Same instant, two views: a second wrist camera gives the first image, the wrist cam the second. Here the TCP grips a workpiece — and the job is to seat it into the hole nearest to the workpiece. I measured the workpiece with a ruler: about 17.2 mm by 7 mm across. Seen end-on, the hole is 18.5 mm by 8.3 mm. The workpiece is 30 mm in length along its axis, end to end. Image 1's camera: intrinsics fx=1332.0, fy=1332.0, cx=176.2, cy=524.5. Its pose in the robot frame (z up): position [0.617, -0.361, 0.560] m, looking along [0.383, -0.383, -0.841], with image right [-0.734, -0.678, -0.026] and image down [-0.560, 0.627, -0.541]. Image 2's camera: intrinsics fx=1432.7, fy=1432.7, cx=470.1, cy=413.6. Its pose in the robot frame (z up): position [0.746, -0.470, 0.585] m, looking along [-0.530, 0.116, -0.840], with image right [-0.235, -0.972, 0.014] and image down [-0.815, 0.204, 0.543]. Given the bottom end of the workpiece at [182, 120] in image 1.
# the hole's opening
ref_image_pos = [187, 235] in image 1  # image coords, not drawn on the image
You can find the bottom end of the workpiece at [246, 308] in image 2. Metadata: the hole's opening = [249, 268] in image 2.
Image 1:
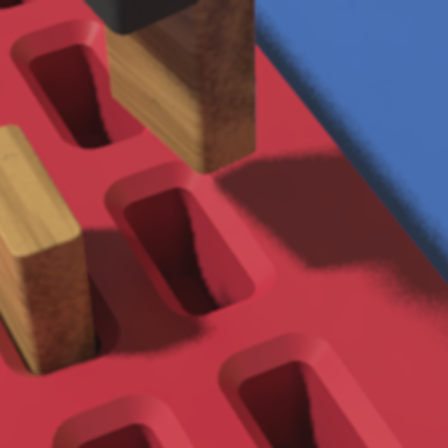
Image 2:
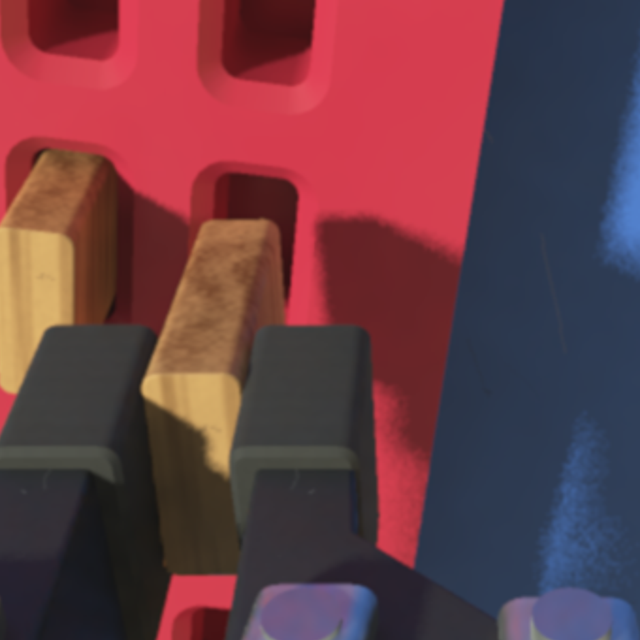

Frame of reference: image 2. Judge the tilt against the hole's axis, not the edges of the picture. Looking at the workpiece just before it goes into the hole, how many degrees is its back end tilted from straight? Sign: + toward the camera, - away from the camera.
+4°
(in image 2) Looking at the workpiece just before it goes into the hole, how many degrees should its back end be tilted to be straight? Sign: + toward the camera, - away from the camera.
-4°
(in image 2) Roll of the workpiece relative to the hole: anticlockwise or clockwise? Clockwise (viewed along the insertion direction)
Anticlockwise
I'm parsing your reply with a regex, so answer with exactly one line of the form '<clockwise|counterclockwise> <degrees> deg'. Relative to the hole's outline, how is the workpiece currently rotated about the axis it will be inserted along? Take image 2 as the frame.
counterclockwise 8 deg
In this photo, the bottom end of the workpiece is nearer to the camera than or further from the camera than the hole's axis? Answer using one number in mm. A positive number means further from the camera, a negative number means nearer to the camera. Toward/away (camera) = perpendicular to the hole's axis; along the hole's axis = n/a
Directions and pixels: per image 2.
-2.8
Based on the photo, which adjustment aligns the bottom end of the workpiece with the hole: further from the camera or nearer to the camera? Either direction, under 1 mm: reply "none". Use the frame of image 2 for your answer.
Further
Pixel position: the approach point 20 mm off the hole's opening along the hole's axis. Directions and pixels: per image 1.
[183, 81]
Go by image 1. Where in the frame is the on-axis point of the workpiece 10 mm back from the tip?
[176, 30]
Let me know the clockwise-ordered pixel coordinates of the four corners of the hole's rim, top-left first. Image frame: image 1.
[116, 193], [185, 169], [262, 280], [190, 307]
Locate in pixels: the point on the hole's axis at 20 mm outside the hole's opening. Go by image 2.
[223, 372]
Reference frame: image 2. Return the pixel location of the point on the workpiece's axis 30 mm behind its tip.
[201, 478]
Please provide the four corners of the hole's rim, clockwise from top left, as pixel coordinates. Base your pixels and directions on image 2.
[212, 177], [298, 188], [284, 352], [203, 343]
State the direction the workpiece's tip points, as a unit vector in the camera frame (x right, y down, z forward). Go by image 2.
[-0.03, -0.48, 0.88]
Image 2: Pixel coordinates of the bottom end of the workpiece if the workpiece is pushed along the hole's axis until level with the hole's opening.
[261, 245]
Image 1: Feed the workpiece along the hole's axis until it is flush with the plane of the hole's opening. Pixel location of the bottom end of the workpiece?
[185, 216]
